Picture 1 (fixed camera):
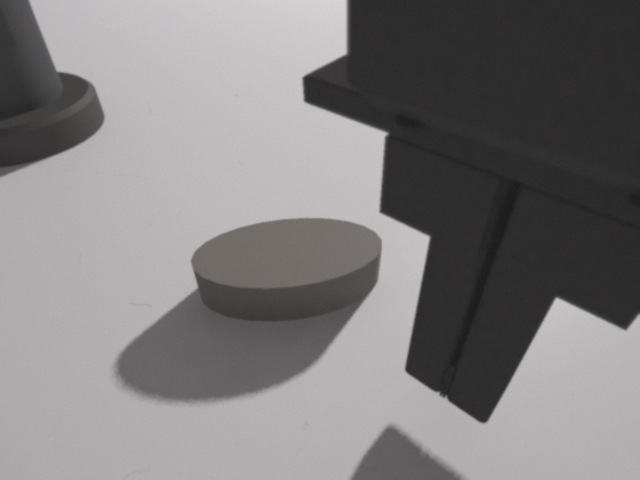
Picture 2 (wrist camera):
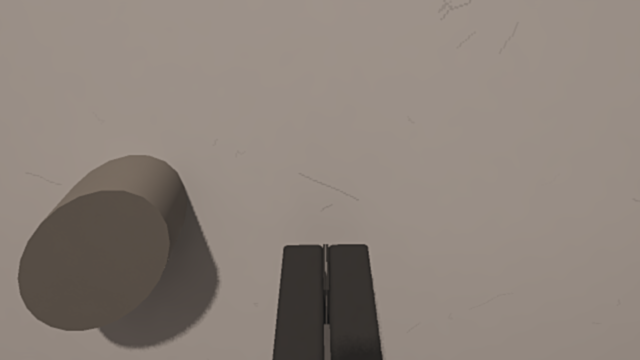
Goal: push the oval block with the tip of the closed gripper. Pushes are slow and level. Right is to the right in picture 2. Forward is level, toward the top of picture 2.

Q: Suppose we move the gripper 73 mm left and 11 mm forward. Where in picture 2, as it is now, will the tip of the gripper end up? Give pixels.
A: [78, 234]

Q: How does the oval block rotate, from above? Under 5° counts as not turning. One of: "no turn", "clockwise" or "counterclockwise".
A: counterclockwise
